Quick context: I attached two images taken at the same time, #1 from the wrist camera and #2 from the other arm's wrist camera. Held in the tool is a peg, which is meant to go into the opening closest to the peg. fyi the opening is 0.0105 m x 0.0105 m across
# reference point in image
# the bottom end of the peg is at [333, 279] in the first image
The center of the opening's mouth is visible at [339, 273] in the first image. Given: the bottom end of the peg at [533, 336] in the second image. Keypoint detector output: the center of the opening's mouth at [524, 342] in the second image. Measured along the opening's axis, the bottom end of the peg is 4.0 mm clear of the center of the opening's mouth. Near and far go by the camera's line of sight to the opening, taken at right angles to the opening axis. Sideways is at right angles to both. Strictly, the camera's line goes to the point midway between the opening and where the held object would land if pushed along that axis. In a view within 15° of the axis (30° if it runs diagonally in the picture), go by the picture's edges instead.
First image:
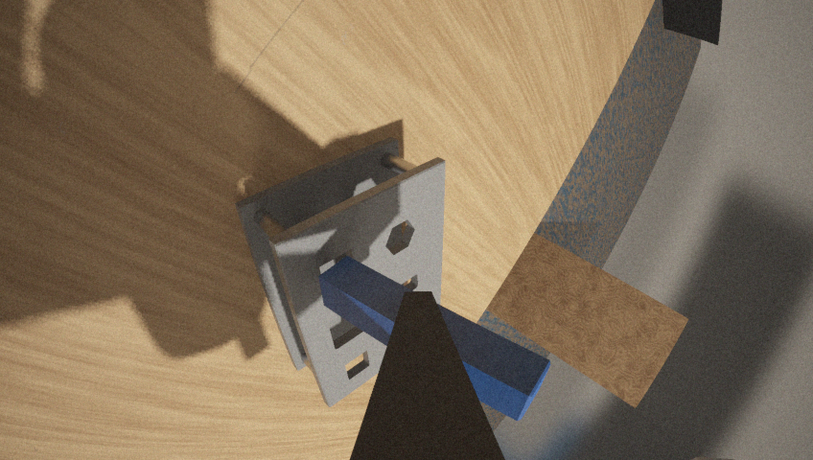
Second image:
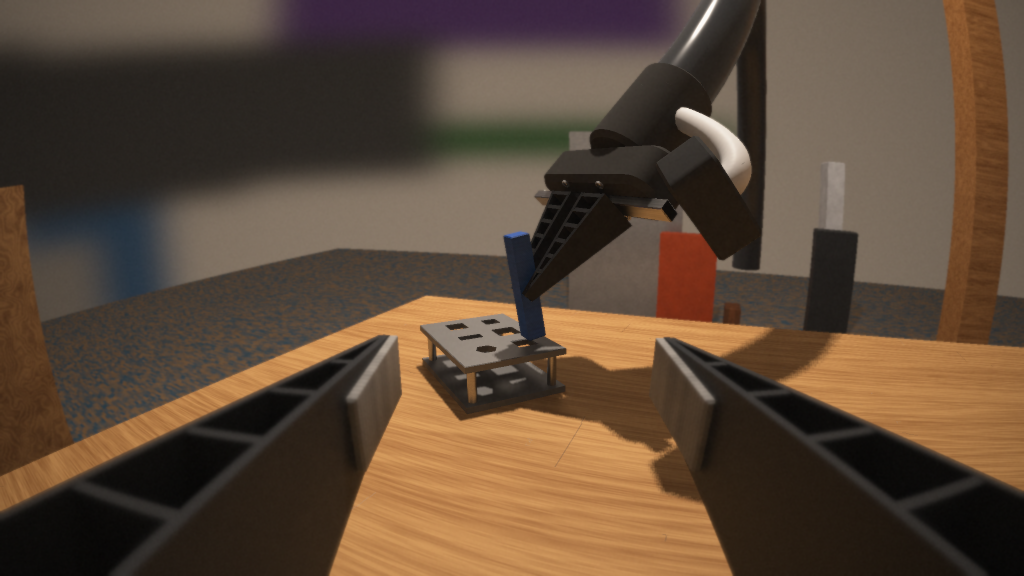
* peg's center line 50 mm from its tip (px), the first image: [508, 378]
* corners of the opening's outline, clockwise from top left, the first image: [320, 268], [352, 250], [356, 278], [326, 296]
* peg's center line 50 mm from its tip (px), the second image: [518, 246]
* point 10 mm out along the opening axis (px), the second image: [524, 324]
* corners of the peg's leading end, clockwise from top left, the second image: [522, 336], [537, 331], [544, 335], [529, 341]
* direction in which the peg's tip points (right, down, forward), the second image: [0.17, 0.94, 0.28]
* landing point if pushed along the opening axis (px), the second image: [533, 342]
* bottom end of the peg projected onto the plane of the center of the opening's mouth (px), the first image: [325, 272]
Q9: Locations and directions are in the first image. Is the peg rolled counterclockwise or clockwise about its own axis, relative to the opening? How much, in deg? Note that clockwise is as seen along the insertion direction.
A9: clockwise, 3°
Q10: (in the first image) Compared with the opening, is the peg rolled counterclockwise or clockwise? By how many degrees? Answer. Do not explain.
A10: clockwise, 3°
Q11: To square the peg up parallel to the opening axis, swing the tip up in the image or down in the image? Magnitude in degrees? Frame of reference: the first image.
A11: up, 9°
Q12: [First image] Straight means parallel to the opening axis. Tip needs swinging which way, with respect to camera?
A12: Away from the camera.
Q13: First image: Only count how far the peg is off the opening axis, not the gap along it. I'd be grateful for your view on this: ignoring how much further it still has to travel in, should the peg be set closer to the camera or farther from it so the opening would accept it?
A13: farther
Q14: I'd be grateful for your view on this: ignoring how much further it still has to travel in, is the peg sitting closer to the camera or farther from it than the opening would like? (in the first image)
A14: closer
